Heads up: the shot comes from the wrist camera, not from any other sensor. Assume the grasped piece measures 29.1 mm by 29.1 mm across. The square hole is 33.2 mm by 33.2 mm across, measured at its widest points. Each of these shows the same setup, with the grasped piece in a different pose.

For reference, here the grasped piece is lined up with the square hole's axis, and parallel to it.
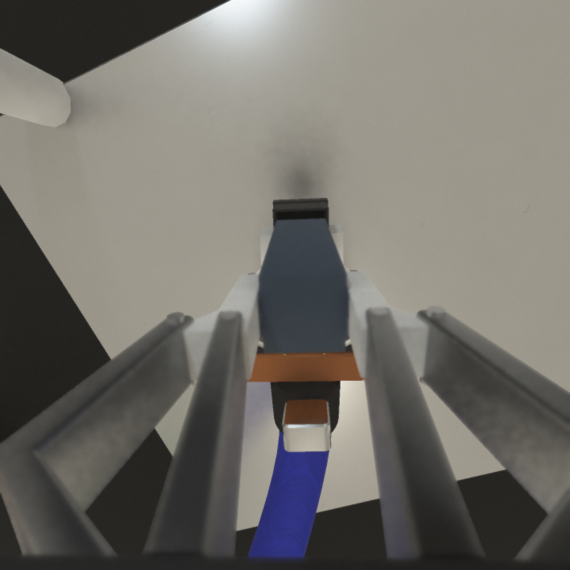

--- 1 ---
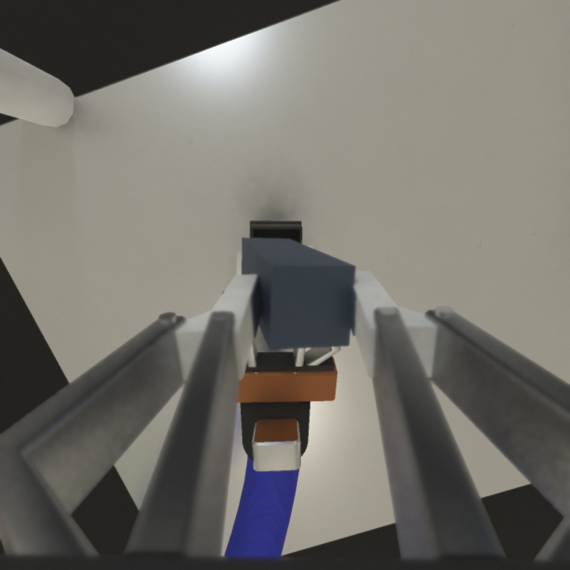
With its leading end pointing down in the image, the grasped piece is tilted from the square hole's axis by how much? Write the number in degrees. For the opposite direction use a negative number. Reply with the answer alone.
2

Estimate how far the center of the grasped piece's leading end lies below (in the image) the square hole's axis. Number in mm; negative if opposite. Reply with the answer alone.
1

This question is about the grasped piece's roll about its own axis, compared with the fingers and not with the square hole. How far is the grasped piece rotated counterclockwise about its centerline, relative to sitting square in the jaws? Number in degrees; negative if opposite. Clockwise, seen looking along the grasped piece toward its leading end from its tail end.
-5

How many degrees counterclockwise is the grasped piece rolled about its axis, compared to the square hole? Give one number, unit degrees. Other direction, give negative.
-2

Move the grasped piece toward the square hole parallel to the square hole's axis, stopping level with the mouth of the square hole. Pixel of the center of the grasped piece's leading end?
[265, 253]

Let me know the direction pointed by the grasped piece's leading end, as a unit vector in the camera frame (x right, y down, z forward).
[-0.21, -0.22, 0.95]

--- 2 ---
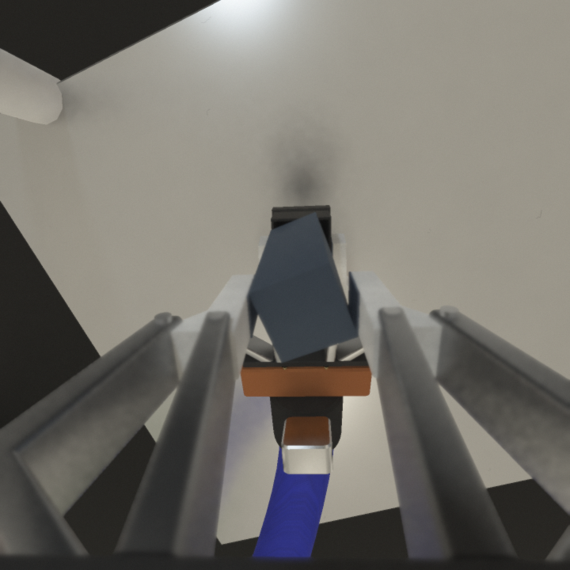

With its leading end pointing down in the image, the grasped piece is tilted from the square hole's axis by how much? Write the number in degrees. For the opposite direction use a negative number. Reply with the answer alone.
0

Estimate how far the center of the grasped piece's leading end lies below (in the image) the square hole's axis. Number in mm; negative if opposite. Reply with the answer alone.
-3

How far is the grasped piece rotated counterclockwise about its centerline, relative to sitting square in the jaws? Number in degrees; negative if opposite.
20

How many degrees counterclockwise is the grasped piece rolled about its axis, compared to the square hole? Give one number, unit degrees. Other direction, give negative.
20

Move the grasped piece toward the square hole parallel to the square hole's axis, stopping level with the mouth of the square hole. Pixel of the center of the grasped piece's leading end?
[301, 242]

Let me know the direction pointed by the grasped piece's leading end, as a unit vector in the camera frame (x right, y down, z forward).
[0.04, -0.35, 0.93]

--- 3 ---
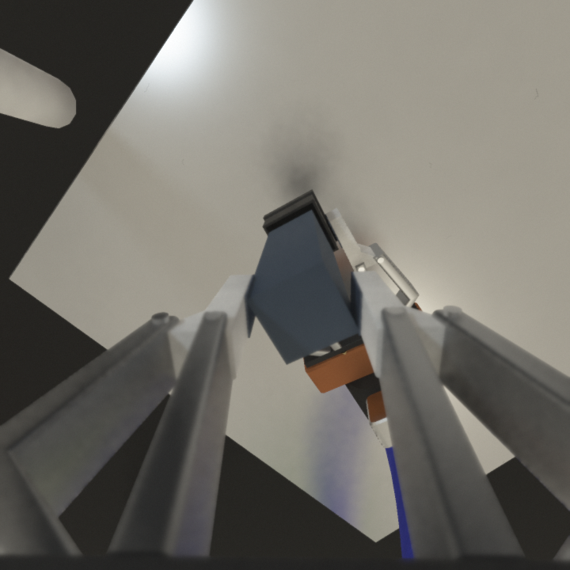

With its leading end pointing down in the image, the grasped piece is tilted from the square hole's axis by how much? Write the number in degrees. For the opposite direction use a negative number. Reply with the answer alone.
0

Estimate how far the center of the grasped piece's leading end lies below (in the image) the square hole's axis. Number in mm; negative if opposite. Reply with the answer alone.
0

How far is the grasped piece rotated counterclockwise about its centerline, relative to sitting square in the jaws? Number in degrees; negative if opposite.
26

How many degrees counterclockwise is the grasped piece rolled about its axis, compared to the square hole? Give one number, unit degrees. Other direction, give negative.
0

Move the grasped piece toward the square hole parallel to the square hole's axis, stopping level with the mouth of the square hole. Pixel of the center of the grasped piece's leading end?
[301, 238]

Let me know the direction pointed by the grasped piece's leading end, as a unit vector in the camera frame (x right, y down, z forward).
[0.04, -0.36, 0.93]

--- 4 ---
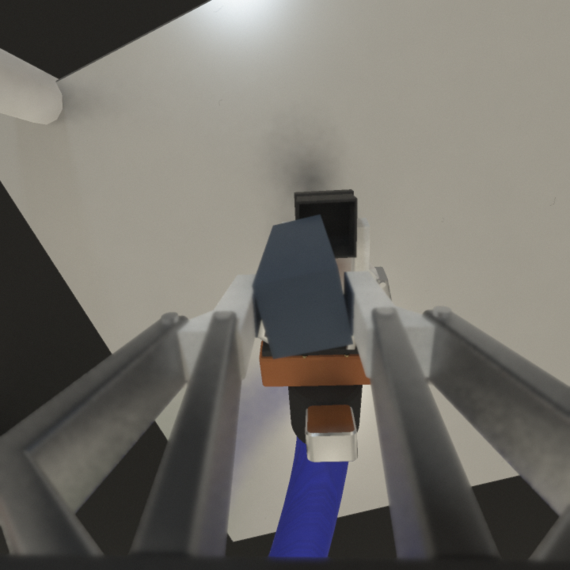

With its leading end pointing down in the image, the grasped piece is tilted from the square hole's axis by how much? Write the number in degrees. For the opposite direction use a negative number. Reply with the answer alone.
0

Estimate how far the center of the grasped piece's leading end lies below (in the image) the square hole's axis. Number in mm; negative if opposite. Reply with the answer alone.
7

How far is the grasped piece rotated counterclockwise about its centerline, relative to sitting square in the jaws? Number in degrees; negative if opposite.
11

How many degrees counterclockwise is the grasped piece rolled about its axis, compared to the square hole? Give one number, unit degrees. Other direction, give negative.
10

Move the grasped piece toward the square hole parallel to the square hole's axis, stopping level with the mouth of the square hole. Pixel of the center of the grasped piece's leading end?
[301, 242]

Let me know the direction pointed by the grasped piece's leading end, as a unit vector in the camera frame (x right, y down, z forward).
[0.04, -0.35, 0.93]

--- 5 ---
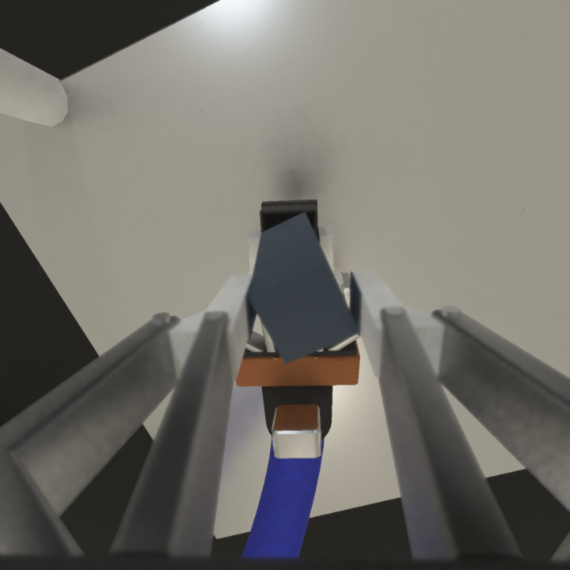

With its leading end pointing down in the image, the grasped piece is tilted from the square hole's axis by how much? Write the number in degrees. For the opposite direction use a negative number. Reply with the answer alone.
0

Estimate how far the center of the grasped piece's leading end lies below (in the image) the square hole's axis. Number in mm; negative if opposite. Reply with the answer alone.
0

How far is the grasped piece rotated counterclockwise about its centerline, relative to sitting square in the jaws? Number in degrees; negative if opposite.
23

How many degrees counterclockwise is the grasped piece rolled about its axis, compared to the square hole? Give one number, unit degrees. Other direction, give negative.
23

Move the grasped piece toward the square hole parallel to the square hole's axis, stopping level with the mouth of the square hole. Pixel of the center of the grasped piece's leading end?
[293, 238]

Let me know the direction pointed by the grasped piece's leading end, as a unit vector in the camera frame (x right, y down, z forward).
[-0.02, -0.35, 0.94]

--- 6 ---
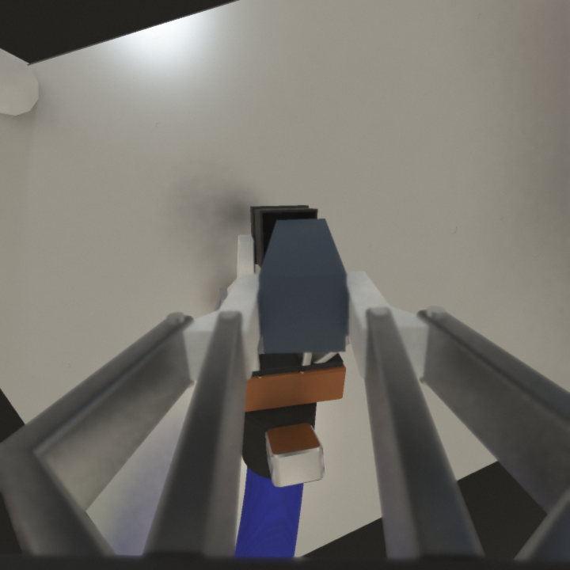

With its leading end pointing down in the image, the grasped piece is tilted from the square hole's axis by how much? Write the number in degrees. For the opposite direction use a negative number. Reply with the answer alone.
-7

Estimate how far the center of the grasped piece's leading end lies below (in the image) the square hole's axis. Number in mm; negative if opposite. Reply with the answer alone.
2

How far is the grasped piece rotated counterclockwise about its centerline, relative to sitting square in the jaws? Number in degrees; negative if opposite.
0

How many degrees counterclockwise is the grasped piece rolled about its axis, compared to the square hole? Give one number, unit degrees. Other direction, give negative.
2

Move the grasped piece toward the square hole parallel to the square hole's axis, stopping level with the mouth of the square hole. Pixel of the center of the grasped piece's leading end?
[299, 242]

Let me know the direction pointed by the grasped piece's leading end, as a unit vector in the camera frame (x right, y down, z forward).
[0.04, -0.35, 0.93]

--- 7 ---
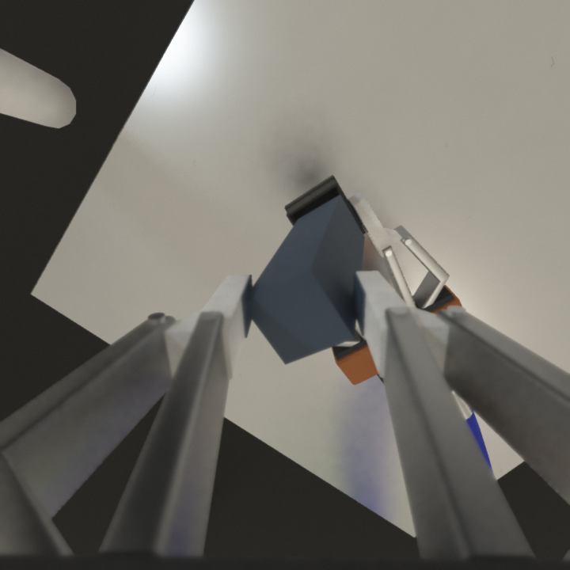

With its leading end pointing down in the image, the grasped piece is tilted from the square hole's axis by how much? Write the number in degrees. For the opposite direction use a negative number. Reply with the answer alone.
-7

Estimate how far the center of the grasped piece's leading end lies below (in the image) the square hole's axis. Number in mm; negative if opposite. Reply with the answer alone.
0

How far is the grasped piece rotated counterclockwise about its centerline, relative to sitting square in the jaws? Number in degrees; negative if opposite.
31

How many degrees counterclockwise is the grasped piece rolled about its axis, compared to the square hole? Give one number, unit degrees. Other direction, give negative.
0

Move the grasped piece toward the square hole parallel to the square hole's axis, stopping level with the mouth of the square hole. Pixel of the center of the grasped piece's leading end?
[329, 224]

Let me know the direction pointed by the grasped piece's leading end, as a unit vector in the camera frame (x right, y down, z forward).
[0.23, -0.45, 0.86]
